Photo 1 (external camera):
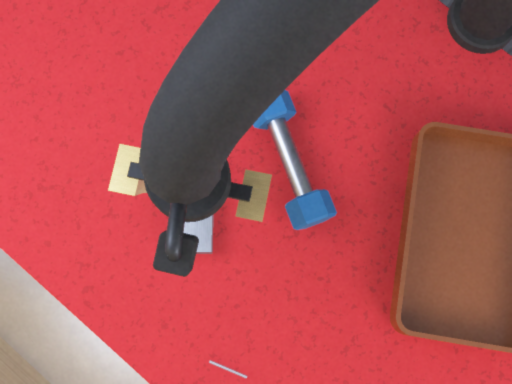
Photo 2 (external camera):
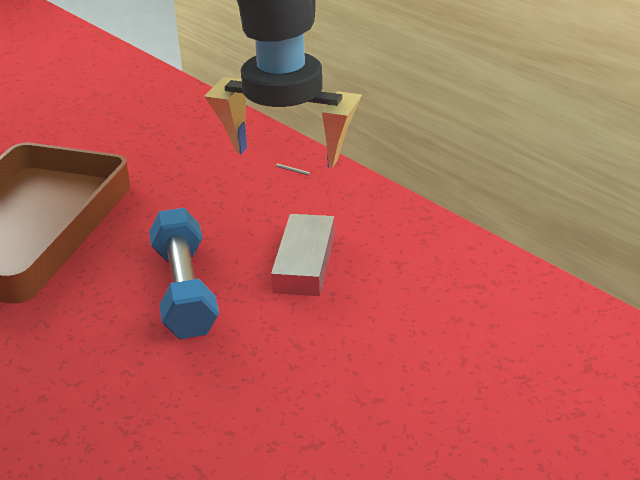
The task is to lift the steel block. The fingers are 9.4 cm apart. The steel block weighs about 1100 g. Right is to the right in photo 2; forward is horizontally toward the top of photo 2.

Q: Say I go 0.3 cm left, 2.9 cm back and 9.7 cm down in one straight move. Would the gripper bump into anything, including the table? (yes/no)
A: no
